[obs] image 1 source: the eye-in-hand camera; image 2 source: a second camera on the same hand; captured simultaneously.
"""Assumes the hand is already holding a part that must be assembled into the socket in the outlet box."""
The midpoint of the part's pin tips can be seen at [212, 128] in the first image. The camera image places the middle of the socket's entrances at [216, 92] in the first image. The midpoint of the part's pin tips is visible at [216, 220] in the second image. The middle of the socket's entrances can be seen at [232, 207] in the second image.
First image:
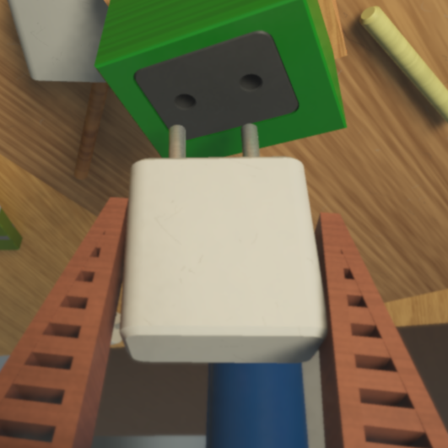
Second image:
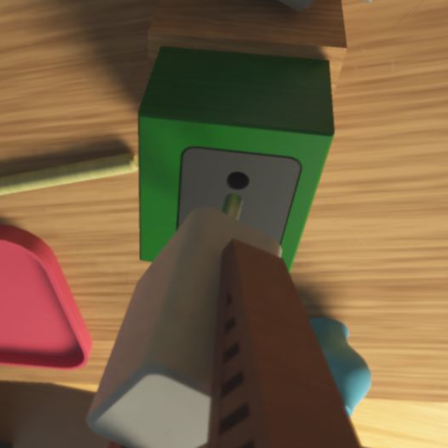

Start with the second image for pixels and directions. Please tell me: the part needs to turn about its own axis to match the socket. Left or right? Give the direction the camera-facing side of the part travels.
left
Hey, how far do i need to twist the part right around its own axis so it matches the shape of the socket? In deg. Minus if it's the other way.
-23
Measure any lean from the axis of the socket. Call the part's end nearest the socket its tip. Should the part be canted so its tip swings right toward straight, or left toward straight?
Left
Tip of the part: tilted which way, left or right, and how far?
5° to the right
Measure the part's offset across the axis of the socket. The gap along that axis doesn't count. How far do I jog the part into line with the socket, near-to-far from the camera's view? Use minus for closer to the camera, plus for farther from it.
+2.7 mm
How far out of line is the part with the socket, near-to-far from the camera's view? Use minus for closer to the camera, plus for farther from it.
-2.7 mm
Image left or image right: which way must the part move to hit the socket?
Image right
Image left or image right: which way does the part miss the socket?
Image left
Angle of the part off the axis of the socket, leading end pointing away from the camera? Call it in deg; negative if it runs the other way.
-1
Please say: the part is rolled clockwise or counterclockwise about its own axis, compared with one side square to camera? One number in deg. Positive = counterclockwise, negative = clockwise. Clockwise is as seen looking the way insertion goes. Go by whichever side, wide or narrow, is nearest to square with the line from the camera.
-18
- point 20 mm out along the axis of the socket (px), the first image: [215, 149]
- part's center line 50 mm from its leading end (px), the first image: [220, 311]
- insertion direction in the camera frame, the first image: [0.08, -0.78, 0.63]
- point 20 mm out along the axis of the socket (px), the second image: [226, 260]
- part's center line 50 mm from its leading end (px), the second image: [169, 388]
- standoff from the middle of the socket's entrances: 8.6 mm
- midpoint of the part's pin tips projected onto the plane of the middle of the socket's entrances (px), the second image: [219, 198]
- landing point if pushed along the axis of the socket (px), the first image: [213, 105]
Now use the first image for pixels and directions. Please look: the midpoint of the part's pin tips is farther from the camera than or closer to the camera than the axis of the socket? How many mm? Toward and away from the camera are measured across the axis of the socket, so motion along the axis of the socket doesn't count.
farther, 4.7 mm
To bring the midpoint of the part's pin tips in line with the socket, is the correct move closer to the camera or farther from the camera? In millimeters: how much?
closer, 4.7 mm
